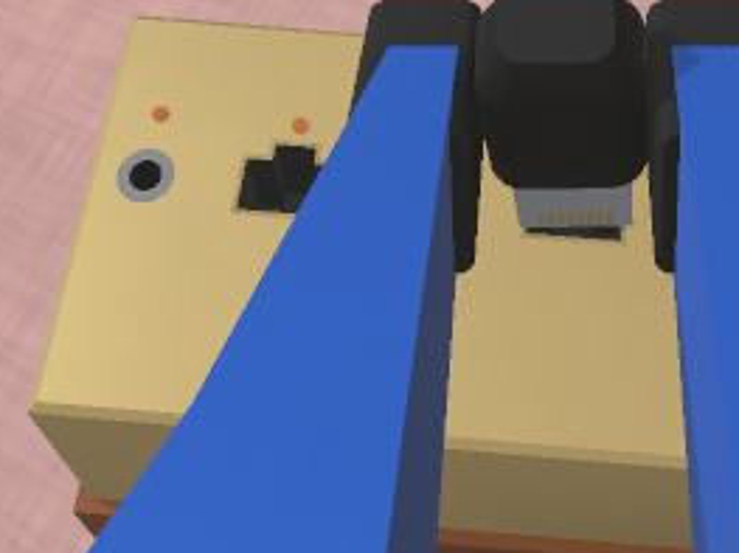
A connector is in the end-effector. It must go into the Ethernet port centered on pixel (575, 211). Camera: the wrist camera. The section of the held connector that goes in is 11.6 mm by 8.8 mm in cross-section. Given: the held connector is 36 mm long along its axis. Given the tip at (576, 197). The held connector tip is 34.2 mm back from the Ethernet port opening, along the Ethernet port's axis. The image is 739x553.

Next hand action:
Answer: Tilt the connector's back end 5.1° to the right, pivoting on its tip. Turn it 4.2° clockwise, as seen from its back end. Move the connector 0.0131 m away from the viewer. Then slide it straight in.
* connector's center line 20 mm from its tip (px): (566, 108)
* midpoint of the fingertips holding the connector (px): (564, 66)
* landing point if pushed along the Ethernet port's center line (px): (564, 313)
